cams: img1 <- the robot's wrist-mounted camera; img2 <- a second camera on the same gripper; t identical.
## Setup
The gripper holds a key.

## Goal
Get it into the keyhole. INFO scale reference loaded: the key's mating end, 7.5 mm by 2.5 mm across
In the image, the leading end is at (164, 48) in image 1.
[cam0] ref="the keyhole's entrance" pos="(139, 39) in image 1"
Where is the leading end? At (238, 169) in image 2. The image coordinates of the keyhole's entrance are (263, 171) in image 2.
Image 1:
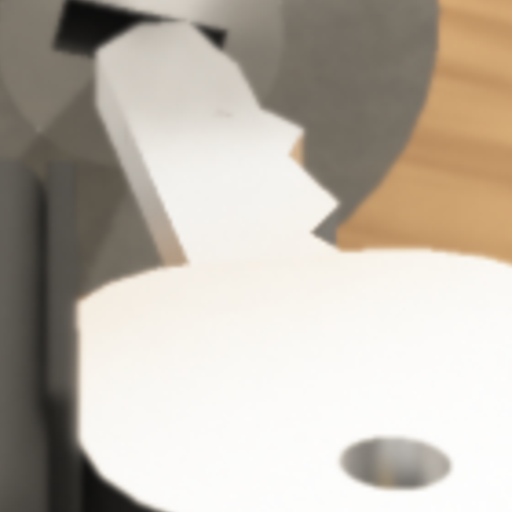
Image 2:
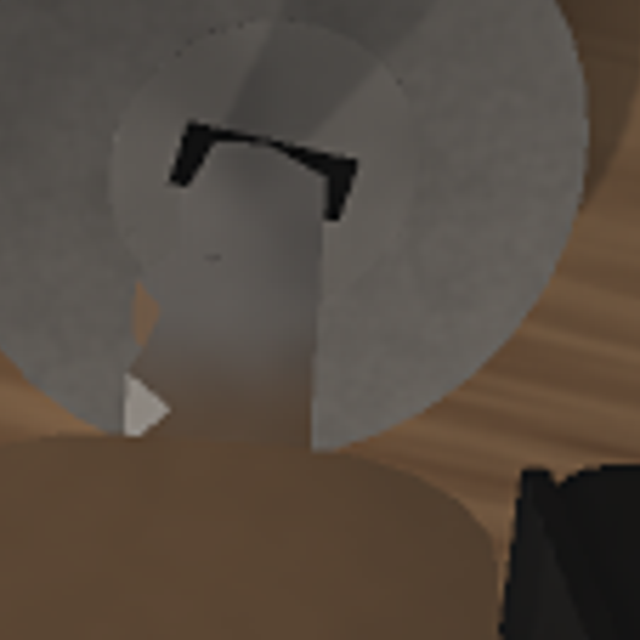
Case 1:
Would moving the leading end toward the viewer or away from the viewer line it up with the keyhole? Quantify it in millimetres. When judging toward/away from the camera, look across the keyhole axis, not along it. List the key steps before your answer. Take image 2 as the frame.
Image 2: leading end at (238, 169), keyhole at (263, 171)
Image 1: leading end at (164, 48), keyhole at (139, 39)
Let g be the gap along the axis, d the offset away from image 2's camera, and s the offset to the right in image 2
s ≈ -1.0 mm
In image 2 it looks -0.4 mm out along the axis: 0.38 g + 0.92 d + 0.01 s = -0.4
In image 1 it looks 0.5 mm out along the axis: 0.43 g - 0.87 d + 0.25 s = 0.5
Solving: g = 0.5 mm, d = -0.6 mm
Answer: 0.6 mm away

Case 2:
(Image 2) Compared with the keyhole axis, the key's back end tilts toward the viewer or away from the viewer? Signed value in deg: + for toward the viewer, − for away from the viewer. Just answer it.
-1

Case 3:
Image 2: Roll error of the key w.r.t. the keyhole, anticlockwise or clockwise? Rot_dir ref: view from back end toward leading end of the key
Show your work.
Across its leading end, its midline runs from (212, 168) to (264, 171)
Matched to the keyhole, that would run from (213, 162) to (263, 176)
So it's rolled about 13° anticlockwise
Answer: Anticlockwise

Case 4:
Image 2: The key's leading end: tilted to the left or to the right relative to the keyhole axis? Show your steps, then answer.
Leading end at (238, 169)
30 mm back along its center line: (198, 532)
If it were straight, that would be at (331, 484)
The difference has a component of 141.7 px to the left
At about 28.51 px/mm, that's 141.7 / 28.51 = 5.0 mm
Its back end leans asin(5.0 / 30) = 10° that way, so its leading end points to the right
Answer: Right
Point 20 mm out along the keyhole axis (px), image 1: (151, 251)
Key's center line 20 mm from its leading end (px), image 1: (253, 227)
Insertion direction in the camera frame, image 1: [0.00, -0.57, 0.82]
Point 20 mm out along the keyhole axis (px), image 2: (324, 365)
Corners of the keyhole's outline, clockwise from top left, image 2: (187, 120), (360, 160), (338, 221), (168, 182)
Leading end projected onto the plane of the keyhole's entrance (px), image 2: (237, 166)
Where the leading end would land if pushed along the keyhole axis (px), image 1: (164, 44)
